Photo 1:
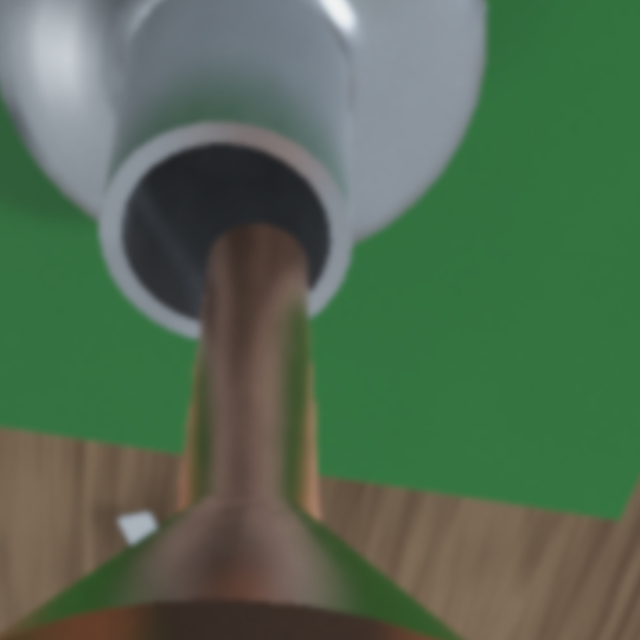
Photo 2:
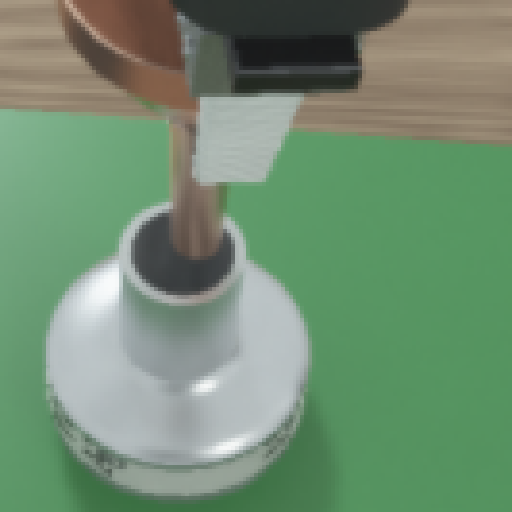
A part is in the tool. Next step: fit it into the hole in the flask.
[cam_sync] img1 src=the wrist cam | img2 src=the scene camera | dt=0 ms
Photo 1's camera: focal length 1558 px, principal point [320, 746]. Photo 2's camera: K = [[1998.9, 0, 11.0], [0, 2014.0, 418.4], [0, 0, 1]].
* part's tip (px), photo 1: [257, 267]
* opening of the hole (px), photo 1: [226, 239]
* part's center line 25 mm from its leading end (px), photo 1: [252, 404]
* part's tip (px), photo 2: [196, 238]
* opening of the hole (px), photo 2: [182, 252]
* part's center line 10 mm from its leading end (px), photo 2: [198, 212]
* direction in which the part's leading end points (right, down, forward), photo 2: [0.04, 0.51, 0.86]
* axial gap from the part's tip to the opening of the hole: 0.2 mm
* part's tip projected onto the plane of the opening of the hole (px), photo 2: [196, 238]
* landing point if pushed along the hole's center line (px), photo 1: [257, 267]
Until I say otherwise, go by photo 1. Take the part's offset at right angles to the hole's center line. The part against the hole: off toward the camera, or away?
away
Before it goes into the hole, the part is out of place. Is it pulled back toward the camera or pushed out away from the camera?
Pushed out
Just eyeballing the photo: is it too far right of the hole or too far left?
It's too far right.
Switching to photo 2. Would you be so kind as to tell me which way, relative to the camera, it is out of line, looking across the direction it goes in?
Away from the camera
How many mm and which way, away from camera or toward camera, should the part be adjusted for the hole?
4.1 mm toward the camera.
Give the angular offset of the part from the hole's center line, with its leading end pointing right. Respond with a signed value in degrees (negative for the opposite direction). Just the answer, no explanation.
0
